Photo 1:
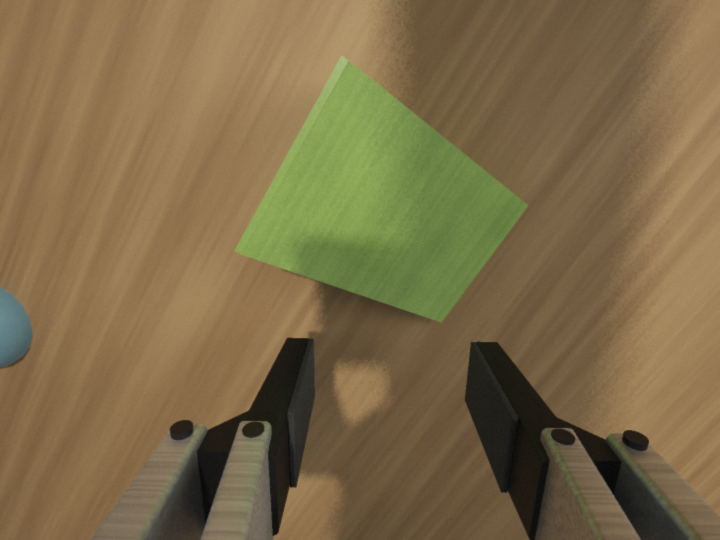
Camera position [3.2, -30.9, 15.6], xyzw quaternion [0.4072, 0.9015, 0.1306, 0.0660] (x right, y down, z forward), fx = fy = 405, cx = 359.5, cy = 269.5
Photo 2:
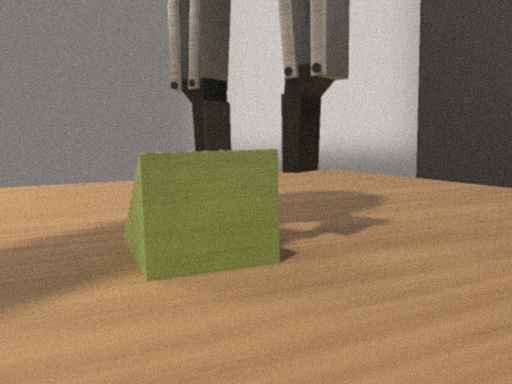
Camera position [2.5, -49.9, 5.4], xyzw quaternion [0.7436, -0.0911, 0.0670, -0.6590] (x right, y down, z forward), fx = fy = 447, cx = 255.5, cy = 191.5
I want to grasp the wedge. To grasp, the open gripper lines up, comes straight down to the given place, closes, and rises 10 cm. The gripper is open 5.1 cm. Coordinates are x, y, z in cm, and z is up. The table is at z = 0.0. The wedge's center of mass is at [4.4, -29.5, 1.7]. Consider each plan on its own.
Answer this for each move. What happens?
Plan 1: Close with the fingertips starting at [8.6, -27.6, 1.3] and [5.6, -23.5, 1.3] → It slips out of the fingers as they lift.
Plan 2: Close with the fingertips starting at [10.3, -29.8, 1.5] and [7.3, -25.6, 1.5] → A finger hits the wedge on the way in.
